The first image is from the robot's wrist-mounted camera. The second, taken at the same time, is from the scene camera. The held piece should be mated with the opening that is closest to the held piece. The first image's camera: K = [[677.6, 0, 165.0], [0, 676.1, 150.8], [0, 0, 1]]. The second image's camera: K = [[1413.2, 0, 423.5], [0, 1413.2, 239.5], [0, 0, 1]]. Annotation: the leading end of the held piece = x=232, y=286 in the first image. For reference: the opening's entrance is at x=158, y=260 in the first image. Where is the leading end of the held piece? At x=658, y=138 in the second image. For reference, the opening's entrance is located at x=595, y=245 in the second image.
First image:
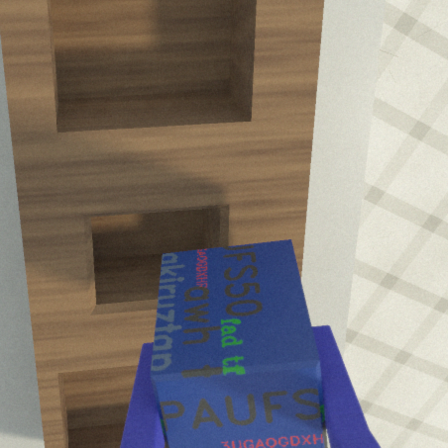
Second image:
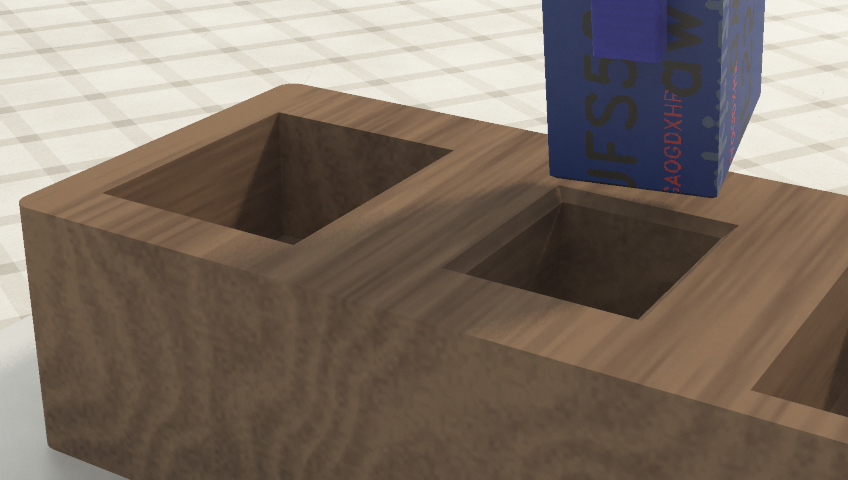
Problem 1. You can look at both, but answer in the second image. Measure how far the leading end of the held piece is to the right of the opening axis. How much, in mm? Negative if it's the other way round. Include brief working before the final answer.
Leading end at x=658, y=138, opening at x=595, y=245
Gap along the axis ≈ 12.4 mm
Pushed straight in, it lands at x=653, y=210
Its miss has a component of 54.7 px to the right
Scale that way ≈ 6.33 px/mm
Offset = 54.7 / 6.33 = 8.6 mm
So: 8.6
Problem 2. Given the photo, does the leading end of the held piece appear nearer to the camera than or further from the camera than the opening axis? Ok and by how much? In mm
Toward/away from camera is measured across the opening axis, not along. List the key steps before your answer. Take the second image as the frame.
The second image: leading end at x=658, y=138, opening at x=595, y=245
The first image: leading end at x=232, y=286, opening at x=158, y=260
Let g be the gap along the axis, d the offset away from the second image's camera, and s the offset to the right in the second image
s ≈ 8.6 mm
In the second image it looks 17.8 mm out along the axis: 0.91 g + 0.41 d - 0.01 s = 17.8
In the first image it looks 17.4 mm across the axis (right is positive): 0.98 d + 0.2 s = 17.4
Solving: g = 12.4 mm, d = 16.0 mm
So: Further, 16.0 mm
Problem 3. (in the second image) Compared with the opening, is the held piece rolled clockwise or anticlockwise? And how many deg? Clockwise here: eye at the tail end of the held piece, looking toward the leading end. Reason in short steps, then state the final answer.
Across its leading end, its midline runs from x=586, y=130 to x=734, y=147
Matched to the opening, that would run from x=590, y=125 to x=730, y=153
So it's rolled about 9° anticlockwise
So: Anticlockwise, 9°
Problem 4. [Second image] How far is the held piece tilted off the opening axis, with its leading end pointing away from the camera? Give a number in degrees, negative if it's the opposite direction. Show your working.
Leading end at x=658, y=138
10 mm back along its center line: x=659, y=83
If it were straight, that would be at x=663, y=78
The difference has a component of 3.3 px nearer to the camera
At about 1.92 px/mm, that's 3.3 / 1.92 = 1.7 mm
Its tail end leans asin(1.7 / 10) = 10° that way, so its leading end points further from the camera
So: 10
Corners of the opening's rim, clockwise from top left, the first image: x=91, y=220, x=222, y=210, x=219, y=297, x=96, y=308
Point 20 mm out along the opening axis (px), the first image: x=168, y=304
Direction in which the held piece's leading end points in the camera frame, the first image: [0.05, -0.40, 0.92]
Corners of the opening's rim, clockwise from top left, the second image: x=459, y=266, x=563, y=191, x=722, y=226, x=634, y=311
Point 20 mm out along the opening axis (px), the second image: x=603, y=123
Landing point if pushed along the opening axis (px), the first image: x=222, y=261
